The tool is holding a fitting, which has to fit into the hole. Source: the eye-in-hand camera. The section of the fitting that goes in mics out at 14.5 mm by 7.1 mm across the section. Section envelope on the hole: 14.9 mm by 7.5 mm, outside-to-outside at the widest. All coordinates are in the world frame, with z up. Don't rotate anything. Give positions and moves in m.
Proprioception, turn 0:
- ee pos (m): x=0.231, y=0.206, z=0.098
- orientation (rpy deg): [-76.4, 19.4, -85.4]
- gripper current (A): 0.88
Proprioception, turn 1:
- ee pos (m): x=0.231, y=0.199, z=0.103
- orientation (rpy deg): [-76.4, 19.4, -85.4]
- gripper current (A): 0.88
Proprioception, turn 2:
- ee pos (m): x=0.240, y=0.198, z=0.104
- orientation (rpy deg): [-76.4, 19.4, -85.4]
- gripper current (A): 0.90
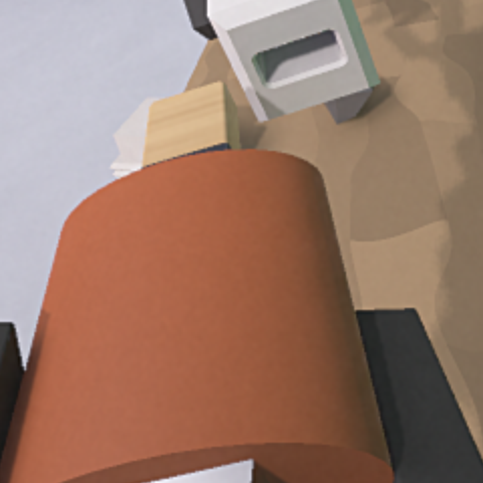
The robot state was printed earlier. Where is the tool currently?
x=0.240, y=0.198, z=0.104
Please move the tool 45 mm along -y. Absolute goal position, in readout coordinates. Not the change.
x=0.240, y=0.153, z=0.104
